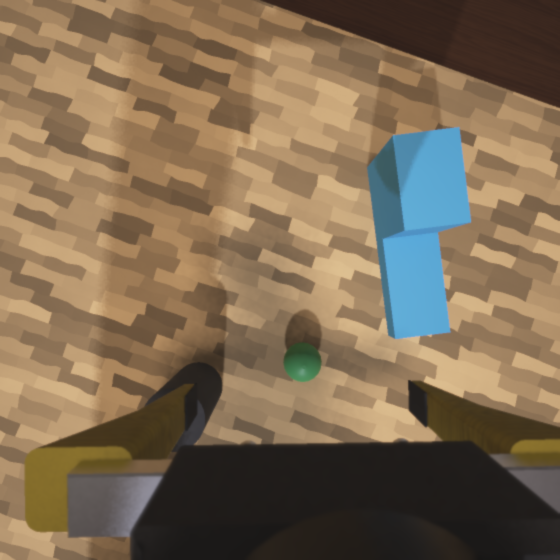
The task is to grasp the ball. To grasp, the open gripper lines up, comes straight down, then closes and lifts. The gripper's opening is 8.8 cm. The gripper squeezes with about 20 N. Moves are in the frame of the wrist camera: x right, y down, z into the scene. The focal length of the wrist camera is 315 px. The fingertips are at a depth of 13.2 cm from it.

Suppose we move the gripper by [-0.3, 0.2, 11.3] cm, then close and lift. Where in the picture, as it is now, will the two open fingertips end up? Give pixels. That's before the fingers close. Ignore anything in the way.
[231, 345] and [345, 344]

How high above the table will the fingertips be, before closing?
1.7 cm

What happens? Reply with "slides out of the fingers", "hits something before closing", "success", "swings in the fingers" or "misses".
slides out of the fingers

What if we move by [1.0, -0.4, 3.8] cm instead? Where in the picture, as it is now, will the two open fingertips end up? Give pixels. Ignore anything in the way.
[234, 364] and [398, 362]

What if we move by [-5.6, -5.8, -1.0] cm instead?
[44, 258] and [272, 255]

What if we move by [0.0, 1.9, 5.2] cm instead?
[220, 397] and [371, 395]

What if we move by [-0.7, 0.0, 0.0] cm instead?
[179, 398] and [390, 395]

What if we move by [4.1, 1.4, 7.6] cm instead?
[289, 376] and [423, 374]

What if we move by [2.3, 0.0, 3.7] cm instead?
[258, 372] and [422, 369]

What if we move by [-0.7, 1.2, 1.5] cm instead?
[190, 412] and [379, 410]
